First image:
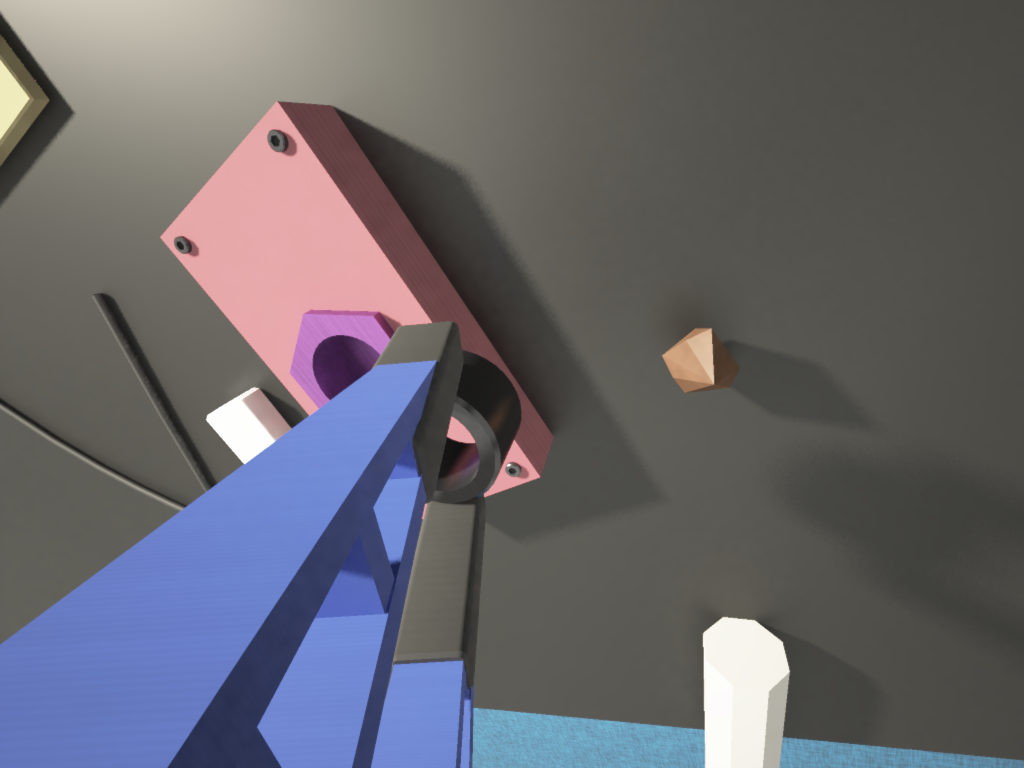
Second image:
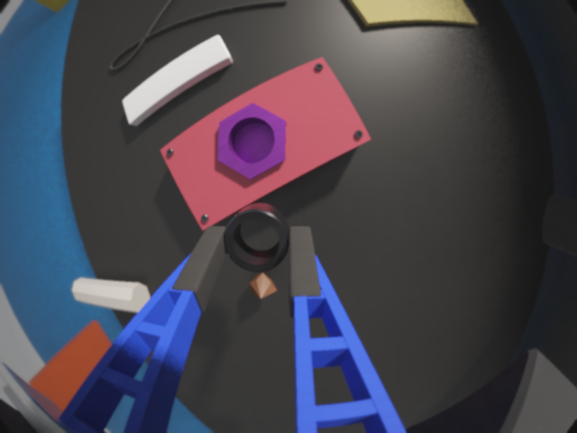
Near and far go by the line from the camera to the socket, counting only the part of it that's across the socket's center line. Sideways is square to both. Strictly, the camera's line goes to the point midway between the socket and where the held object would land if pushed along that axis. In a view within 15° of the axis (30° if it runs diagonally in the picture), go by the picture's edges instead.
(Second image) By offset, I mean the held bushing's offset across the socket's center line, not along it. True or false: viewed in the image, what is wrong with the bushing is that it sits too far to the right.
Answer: True
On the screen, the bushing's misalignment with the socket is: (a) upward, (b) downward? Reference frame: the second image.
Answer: (b) downward
